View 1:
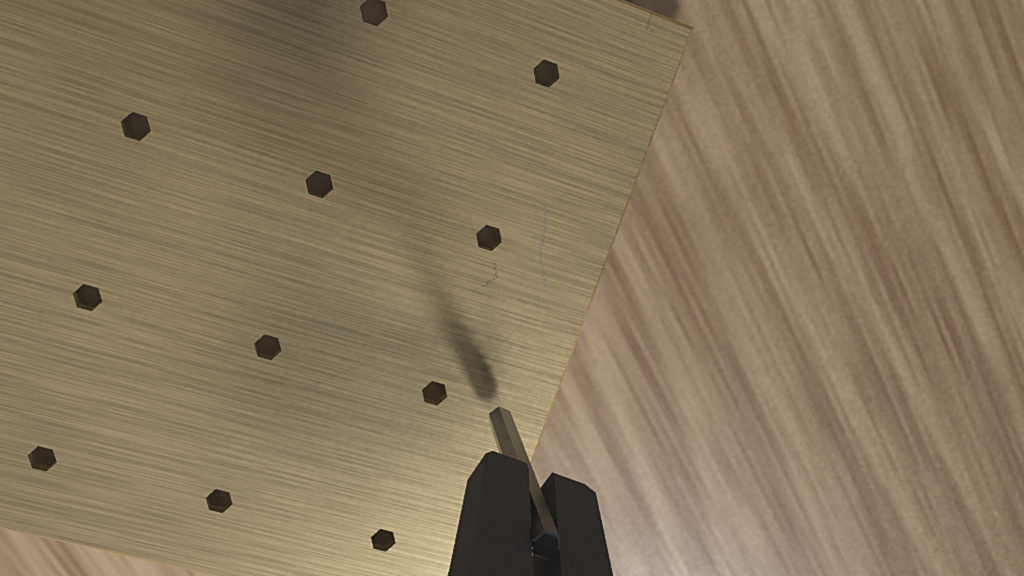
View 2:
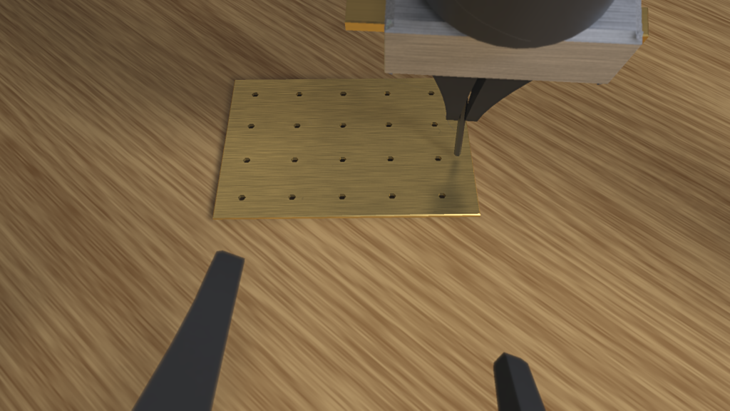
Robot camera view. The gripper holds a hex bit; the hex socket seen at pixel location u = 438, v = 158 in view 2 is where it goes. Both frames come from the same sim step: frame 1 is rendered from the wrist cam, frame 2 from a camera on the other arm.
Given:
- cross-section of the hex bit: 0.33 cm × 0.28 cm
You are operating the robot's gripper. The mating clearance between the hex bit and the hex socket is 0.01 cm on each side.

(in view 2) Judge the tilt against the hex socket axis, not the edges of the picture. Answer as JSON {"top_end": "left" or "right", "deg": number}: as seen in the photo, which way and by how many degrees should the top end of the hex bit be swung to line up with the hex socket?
{"top_end": "right", "deg": 2}
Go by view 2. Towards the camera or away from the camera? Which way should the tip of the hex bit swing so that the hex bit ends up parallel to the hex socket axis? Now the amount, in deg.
Towards, 1 degree
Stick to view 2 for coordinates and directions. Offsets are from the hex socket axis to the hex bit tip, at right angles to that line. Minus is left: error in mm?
9 mm
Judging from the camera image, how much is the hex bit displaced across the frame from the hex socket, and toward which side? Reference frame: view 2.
9 mm toward the right
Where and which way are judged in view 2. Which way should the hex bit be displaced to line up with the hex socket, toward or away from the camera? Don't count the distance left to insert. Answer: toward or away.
toward
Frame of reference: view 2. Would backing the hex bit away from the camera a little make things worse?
Yes
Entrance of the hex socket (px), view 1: (434, 393)
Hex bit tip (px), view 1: (499, 417)
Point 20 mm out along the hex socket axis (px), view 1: (452, 452)
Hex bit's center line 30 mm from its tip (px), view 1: (536, 518)
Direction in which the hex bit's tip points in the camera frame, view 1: [-0.14, -0.25, 0.96]
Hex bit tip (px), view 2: (457, 154)
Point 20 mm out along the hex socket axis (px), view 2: (442, 129)
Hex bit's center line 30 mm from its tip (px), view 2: (463, 108)
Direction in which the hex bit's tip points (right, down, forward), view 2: [0.03, 0.59, 0.80]
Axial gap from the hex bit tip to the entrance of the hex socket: 3 mm
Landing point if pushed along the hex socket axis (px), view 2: (456, 158)
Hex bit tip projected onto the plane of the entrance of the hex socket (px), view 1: (496, 409)
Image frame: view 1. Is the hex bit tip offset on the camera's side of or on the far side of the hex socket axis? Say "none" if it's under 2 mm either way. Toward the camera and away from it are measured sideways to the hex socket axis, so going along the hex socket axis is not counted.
Far side
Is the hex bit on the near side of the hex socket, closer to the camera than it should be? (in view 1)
No
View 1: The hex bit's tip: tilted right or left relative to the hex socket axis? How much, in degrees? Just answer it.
Right, 2 degrees
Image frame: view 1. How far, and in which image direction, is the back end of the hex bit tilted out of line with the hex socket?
2° to the left
